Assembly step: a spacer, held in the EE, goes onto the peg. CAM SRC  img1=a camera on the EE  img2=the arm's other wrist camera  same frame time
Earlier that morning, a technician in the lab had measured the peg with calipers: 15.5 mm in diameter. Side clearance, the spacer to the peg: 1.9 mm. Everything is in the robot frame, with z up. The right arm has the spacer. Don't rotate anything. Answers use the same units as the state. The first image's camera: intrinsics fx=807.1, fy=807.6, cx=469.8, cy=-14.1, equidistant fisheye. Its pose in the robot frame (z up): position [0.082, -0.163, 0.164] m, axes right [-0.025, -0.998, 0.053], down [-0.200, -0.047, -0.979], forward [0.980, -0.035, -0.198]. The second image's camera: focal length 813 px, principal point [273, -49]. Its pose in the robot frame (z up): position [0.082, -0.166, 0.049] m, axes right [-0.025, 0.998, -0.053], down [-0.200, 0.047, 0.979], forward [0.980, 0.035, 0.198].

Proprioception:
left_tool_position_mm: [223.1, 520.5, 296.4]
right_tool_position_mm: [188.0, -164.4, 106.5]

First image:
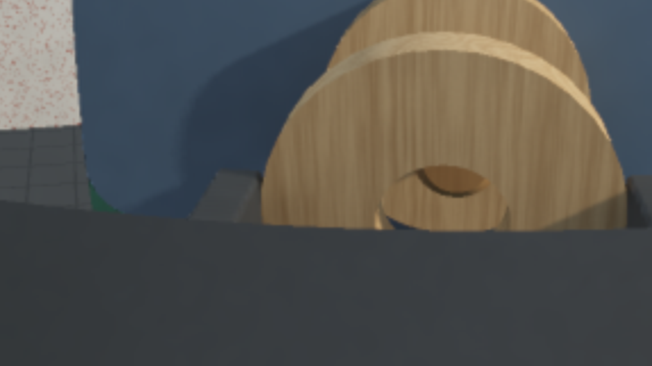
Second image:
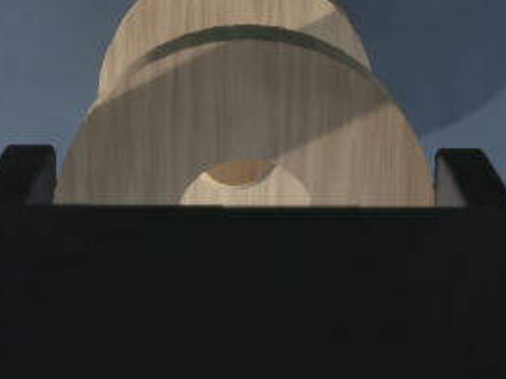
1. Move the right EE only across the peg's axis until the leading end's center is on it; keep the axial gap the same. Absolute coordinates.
[188.0, -166.5, 106.4]
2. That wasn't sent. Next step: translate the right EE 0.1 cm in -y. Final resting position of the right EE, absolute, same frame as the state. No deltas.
[188.0, -165.4, 106.5]
